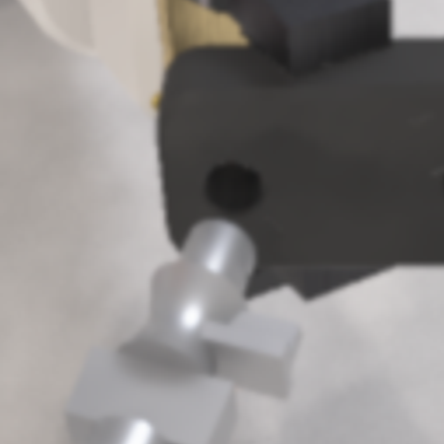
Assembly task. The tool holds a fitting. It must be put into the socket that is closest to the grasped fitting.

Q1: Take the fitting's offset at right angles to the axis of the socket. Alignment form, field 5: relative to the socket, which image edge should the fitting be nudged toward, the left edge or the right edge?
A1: Right edge
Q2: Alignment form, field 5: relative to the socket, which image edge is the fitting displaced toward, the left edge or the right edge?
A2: Left edge
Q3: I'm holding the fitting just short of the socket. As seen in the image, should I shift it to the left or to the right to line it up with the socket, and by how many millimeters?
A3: To the right, 1.2 mm
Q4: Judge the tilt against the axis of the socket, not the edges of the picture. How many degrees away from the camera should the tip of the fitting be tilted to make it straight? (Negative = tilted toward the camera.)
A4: 8.2°
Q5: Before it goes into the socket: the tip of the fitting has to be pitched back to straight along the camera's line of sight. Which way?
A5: Away from the lens
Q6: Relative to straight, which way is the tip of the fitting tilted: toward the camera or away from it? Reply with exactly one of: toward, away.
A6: toward
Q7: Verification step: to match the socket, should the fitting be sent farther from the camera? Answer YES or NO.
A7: YES
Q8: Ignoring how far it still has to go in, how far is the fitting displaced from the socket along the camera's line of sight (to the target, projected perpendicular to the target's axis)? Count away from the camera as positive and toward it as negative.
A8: -10.5 mm
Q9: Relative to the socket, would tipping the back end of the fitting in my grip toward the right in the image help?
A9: Yes
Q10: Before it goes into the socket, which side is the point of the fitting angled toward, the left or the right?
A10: It's angled toward the right.
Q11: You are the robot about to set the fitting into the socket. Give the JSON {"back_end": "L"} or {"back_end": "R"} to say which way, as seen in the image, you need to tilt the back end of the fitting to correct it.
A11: {"back_end": "R"}
